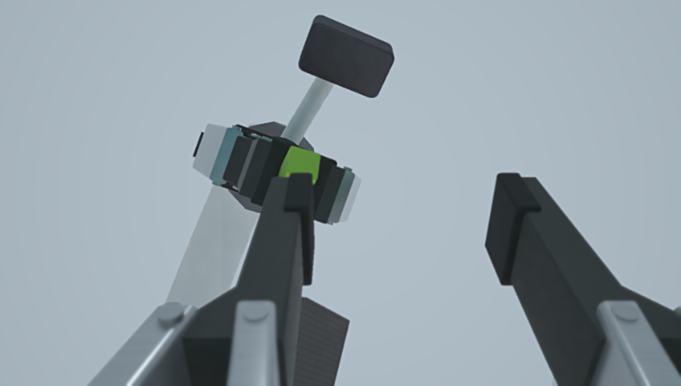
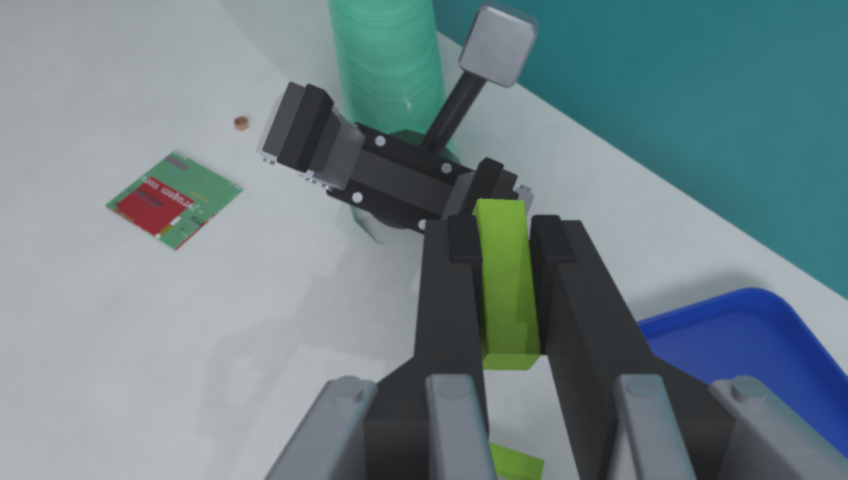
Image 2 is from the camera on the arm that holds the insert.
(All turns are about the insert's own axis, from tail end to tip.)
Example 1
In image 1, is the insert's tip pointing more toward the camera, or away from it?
Toward

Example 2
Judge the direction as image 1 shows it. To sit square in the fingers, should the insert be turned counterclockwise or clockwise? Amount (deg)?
Clockwise, 6.2 degrees

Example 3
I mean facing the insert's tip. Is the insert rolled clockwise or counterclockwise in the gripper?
Counterclockwise

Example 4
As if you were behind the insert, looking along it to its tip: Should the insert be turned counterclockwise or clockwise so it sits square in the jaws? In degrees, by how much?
Counterclockwise, 6.2 degrees
